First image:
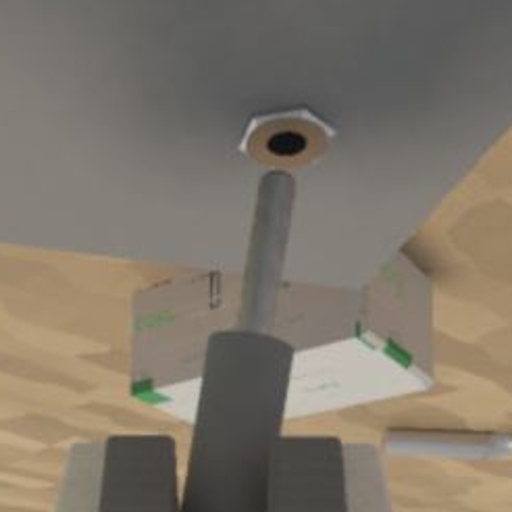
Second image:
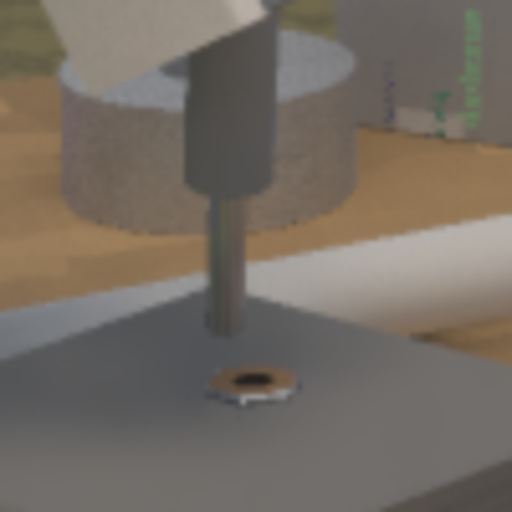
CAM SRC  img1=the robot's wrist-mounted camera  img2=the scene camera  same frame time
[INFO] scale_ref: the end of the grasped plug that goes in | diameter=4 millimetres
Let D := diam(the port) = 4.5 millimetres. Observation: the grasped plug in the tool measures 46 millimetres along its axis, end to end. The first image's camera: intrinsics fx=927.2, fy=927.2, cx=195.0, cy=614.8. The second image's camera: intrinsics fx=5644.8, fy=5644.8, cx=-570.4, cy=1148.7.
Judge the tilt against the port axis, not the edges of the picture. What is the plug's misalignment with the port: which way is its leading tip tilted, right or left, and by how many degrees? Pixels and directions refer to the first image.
Right, 9 degrees

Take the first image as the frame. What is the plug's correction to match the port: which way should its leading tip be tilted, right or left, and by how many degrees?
Left, 9 degrees

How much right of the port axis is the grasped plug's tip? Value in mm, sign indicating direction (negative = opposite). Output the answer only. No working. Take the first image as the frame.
-1

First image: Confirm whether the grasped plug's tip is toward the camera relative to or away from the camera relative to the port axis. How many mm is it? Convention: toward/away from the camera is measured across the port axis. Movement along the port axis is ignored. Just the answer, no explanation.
Toward, 3 mm

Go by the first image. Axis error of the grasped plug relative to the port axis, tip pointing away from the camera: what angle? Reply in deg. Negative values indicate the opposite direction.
-7

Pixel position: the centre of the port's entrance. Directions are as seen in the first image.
(286, 143)

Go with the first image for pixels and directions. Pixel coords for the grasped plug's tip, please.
(279, 176)

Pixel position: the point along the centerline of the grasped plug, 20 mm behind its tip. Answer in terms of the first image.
(248, 363)

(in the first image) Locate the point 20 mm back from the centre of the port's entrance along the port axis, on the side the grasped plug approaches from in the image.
(286, 318)

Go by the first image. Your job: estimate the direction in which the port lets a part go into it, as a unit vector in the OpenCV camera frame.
[0.01, -0.99, 0.11]

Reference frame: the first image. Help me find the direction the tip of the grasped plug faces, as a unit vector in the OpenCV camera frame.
[0.16, -0.99, -0.02]

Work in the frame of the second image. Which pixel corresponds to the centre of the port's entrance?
(252, 380)

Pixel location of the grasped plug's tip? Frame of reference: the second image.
(224, 330)

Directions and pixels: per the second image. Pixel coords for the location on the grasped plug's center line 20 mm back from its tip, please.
(229, 160)

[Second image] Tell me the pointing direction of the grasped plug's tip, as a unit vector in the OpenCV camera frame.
[0.06, 0.79, 0.61]

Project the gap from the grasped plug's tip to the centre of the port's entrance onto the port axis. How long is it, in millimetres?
6 mm

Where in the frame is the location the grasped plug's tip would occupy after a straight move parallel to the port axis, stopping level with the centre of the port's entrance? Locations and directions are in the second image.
(225, 380)

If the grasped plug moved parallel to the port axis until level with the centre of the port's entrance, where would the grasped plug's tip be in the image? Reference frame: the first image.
(279, 127)
